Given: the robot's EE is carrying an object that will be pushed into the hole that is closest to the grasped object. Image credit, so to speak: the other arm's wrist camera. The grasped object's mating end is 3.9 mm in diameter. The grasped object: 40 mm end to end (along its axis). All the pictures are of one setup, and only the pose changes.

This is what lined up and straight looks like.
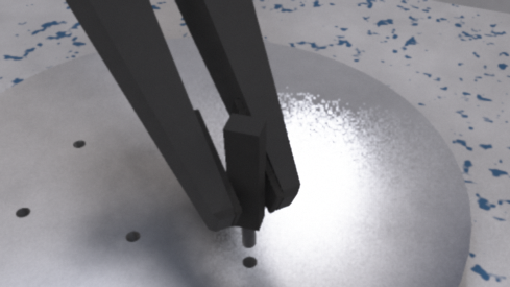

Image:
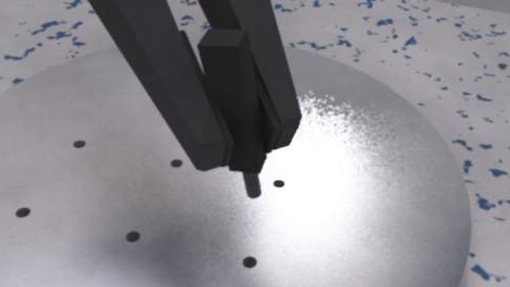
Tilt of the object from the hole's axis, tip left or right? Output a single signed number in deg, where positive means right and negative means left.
+8
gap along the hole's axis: 27.1 mm

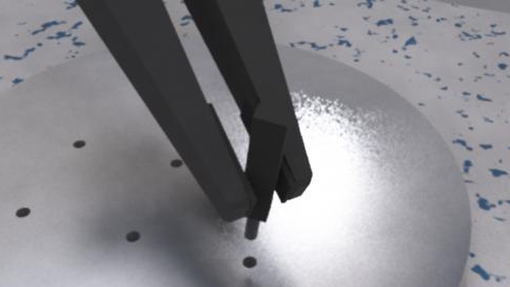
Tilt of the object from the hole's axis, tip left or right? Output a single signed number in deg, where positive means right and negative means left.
-8
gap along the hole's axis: 8.4 mm
